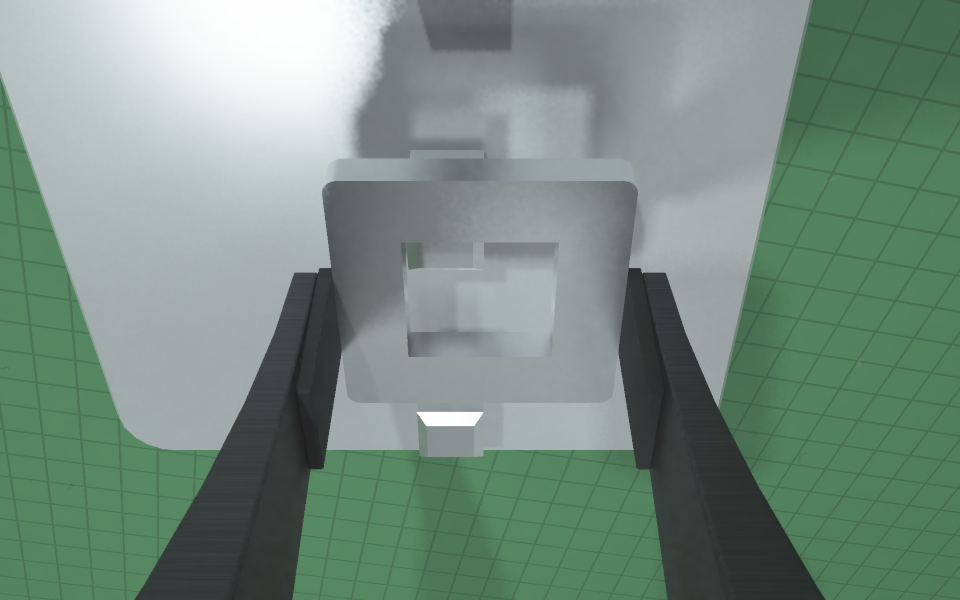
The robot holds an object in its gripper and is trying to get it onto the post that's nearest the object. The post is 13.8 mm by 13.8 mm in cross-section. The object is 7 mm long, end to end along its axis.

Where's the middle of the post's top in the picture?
(445, 246)

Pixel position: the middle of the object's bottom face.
(480, 277)

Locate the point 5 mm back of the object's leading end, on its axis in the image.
(480, 296)

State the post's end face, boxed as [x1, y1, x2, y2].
[416, 223, 473, 268]

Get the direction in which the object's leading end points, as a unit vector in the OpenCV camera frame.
[0.00, -0.65, 0.76]

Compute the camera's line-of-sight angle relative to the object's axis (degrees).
39 degrees

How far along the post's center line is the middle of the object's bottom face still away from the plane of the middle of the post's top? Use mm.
5.4 mm

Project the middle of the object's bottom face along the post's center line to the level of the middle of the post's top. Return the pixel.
(480, 258)

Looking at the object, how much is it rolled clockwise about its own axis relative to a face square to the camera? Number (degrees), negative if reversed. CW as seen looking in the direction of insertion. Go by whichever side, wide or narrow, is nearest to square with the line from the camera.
0

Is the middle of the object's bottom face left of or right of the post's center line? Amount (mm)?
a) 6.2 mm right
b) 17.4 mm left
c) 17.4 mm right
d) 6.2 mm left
a

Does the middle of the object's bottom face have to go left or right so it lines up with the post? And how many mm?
Left, 6.2 mm

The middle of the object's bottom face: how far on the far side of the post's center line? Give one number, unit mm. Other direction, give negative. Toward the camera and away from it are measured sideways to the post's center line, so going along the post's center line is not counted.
2.6
